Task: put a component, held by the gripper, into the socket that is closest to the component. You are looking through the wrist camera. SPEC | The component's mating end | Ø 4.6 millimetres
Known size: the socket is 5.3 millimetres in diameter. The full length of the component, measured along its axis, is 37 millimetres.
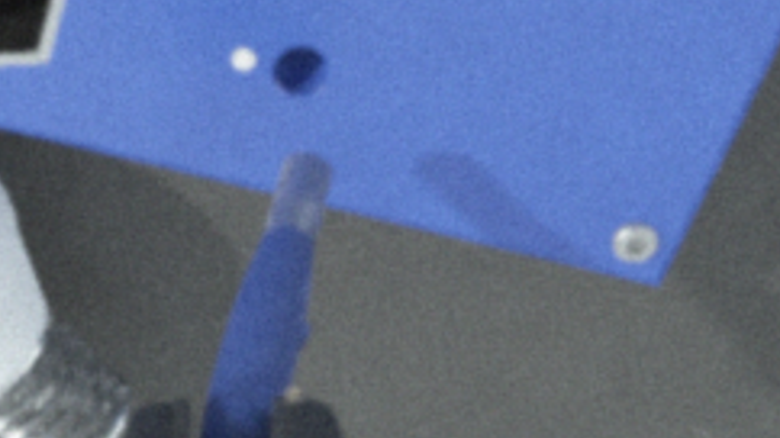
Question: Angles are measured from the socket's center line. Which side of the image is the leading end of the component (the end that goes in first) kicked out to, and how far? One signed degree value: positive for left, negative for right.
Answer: -17°
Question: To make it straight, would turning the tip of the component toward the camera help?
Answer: No
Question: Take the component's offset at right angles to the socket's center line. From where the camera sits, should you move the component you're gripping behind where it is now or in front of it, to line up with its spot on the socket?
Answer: In front
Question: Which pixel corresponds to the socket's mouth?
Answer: (300, 72)
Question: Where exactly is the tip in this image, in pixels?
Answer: (308, 167)
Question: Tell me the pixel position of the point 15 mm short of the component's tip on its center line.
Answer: (272, 302)
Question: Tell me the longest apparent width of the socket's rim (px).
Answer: 55
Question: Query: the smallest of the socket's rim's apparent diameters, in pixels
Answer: 48
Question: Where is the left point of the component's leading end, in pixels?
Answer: (284, 164)
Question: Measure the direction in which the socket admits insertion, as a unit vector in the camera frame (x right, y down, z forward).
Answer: [0.00, -0.46, 0.89]
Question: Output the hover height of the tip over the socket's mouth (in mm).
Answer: 11.4
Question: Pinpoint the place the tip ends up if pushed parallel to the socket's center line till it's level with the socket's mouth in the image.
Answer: (302, 106)
